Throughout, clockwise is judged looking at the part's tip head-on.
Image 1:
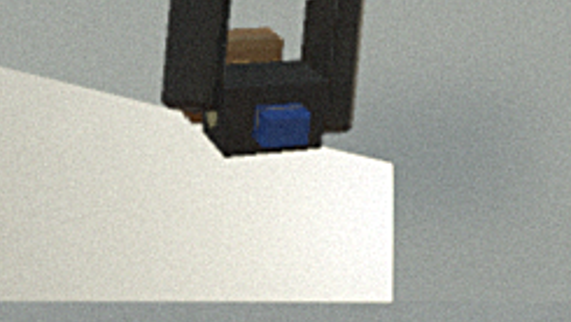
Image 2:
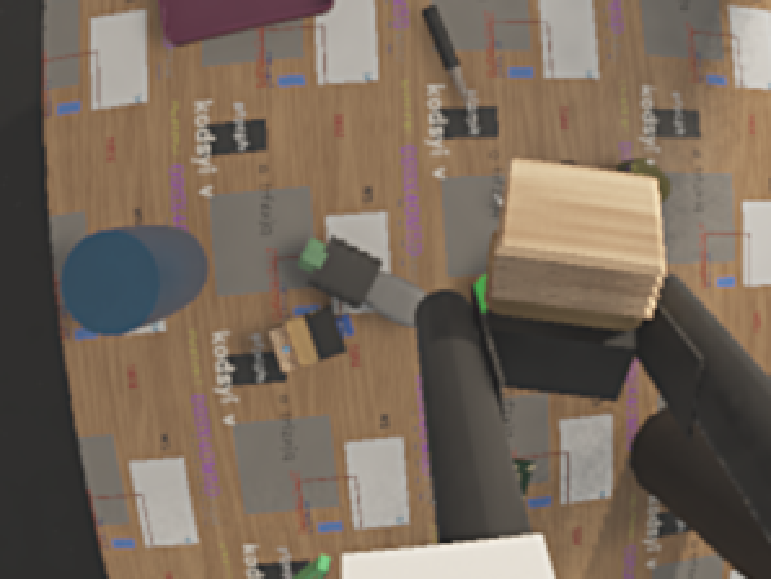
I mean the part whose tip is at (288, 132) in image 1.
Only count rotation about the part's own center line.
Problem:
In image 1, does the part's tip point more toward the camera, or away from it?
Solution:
toward

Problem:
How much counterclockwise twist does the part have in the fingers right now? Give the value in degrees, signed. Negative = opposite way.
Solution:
+14
